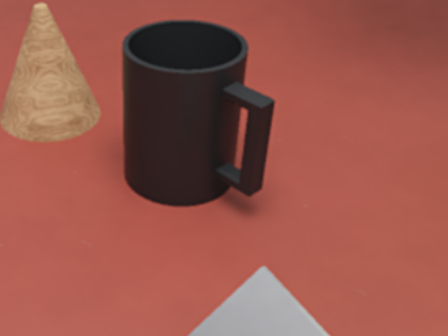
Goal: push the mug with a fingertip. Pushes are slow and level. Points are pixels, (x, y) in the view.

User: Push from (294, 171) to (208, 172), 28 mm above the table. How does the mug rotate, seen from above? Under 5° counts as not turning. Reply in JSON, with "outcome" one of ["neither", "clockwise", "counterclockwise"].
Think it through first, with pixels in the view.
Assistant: In the view, it goes mostly left.
The center of mass is at (187, 124). Projected to the push's height, it's at (186, 142).
The push's line passes below the center of mass.
Pushing left, below the center of mass, turns it clockwise.
Answer: {"outcome": "clockwise"}
